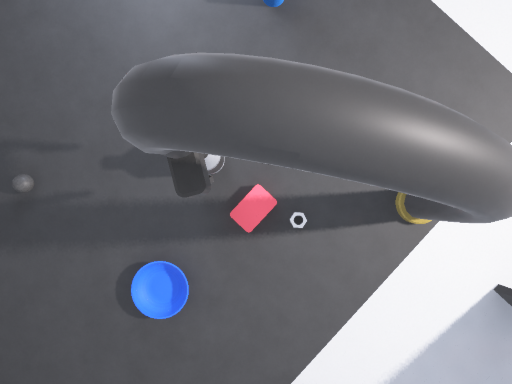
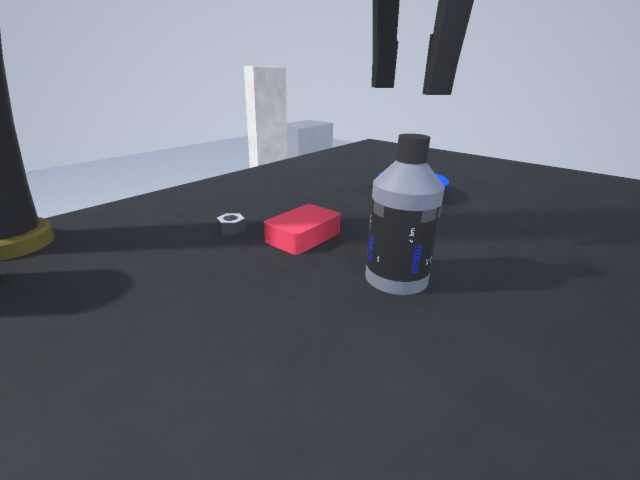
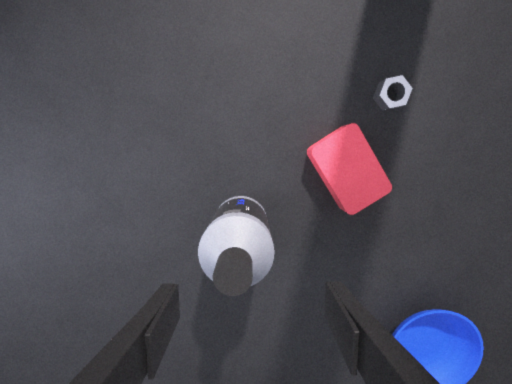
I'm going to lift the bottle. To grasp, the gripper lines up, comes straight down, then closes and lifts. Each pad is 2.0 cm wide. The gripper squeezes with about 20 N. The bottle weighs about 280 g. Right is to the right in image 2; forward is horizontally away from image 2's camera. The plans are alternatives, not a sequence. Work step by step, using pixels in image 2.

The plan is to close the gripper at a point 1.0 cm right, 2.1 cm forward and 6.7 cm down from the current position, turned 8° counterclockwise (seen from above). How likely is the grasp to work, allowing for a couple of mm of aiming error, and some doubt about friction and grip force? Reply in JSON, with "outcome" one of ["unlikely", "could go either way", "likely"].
Open fingertips: (380, 152) and (431, 170)
Their height above the table: 11.8 cm
Way in: a finger hits the bottle at (428, 138).
Answer: {"outcome": "unlikely"}

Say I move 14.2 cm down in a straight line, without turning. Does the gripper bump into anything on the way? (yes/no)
Path of the gripper's tip: (406, 90) to (389, 236)
Height above the table: 18.4 cm to 4.2 cm
After 7.5 cm, a finger hits the bottle at (426, 185).
Answer: yes

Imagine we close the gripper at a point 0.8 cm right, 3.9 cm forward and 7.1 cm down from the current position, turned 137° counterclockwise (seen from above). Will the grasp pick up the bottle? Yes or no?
Open fingertips: (388, 168) and (406, 153)
Their height above the table: 11.4 cm
Way in: a finger hits the bottle at (402, 134).
Answer: No
